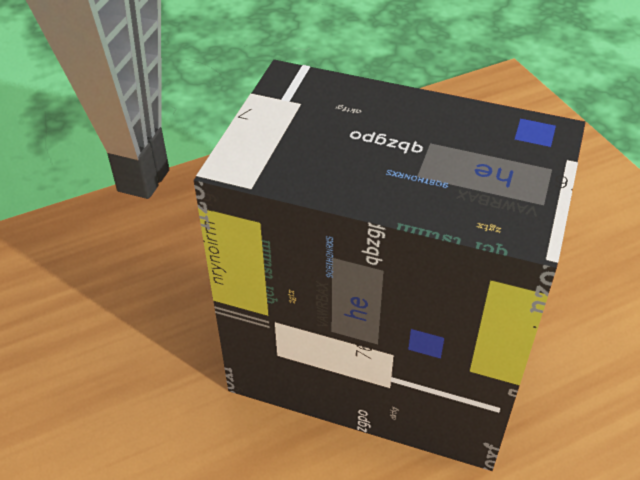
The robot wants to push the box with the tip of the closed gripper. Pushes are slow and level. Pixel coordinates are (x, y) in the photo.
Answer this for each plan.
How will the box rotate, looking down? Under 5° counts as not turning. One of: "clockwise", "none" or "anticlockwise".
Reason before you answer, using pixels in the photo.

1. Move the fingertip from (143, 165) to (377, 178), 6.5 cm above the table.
Center of mass: (386, 271)
Looking along the push, its line passes 2.3 cm left of the center of mass.
Pushing on the left turns it clockwise.
Answer: clockwise
